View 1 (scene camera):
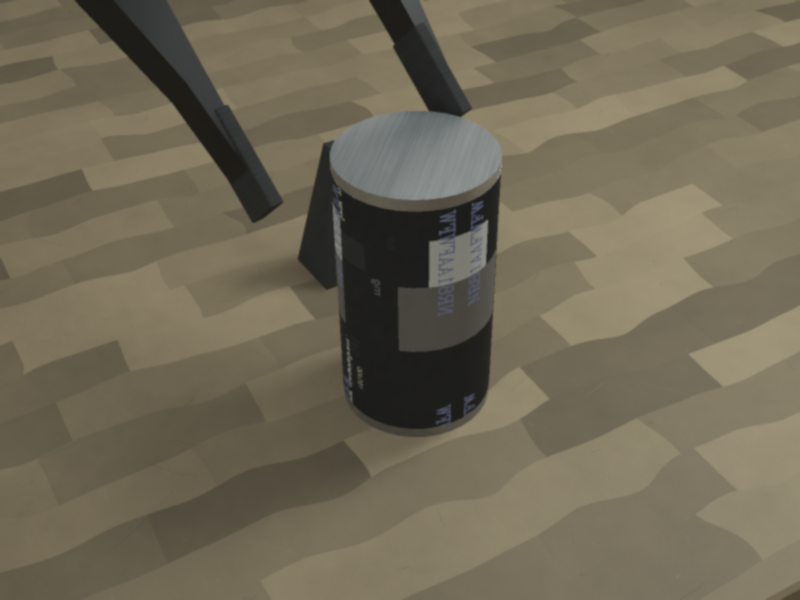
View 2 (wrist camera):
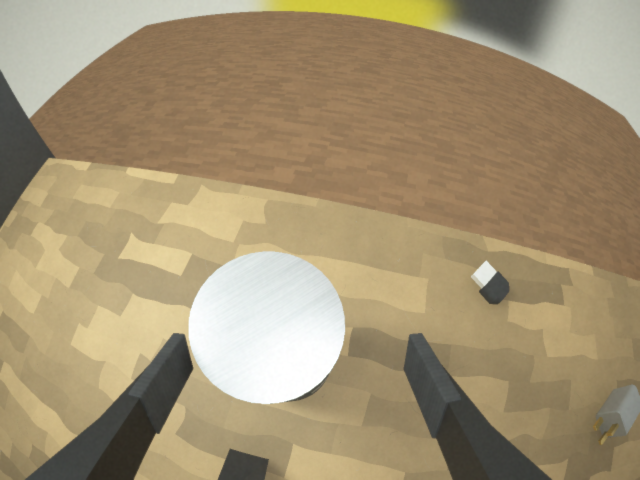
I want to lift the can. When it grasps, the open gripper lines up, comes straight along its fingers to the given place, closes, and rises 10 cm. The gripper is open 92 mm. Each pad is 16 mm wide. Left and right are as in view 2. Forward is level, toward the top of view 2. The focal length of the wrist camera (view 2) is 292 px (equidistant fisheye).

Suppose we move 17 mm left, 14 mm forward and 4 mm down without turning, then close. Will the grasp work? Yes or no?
Yes

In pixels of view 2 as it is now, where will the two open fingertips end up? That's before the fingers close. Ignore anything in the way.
(165, 320) and (363, 324)

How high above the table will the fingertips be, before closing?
113 mm

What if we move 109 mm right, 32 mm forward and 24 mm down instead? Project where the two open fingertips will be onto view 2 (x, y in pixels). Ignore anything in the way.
(418, 302) and (541, 289)

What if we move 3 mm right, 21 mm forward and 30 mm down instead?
(220, 323) and (391, 322)
